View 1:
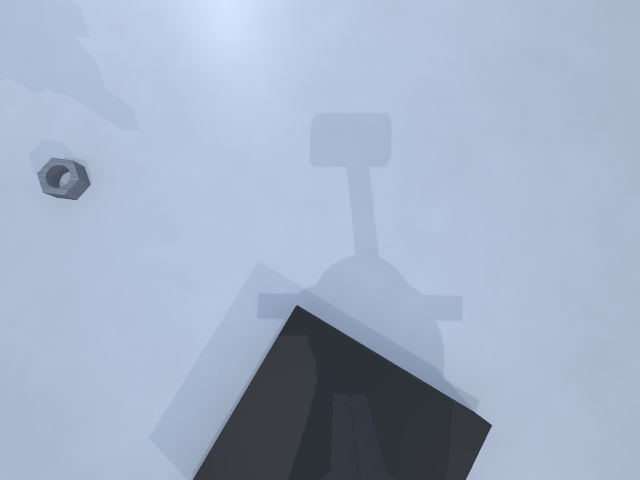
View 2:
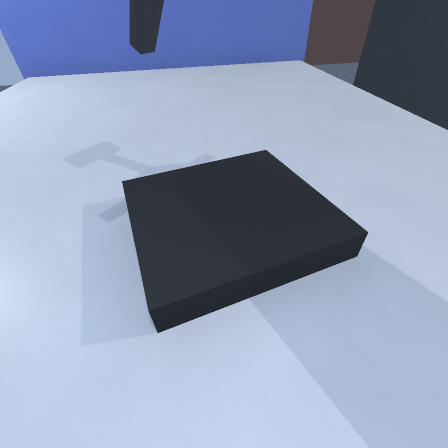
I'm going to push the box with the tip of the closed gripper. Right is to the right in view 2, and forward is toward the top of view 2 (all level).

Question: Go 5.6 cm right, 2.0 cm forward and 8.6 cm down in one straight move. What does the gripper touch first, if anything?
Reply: Nothing
